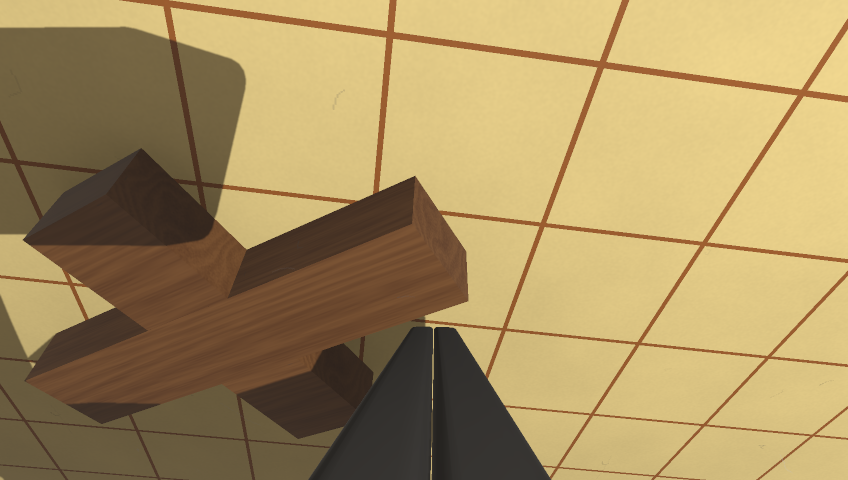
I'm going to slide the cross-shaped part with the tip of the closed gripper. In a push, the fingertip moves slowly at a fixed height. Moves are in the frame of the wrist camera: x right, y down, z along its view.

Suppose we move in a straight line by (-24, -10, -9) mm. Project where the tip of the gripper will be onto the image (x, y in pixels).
(316, 293)

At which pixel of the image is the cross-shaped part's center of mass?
(233, 319)

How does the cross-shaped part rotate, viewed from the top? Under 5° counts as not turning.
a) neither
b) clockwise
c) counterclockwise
c

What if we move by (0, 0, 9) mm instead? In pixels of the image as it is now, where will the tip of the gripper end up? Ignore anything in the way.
(432, 329)

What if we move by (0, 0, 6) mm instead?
(433, 331)

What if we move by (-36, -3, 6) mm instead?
(280, 316)

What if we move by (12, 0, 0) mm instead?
(488, 336)
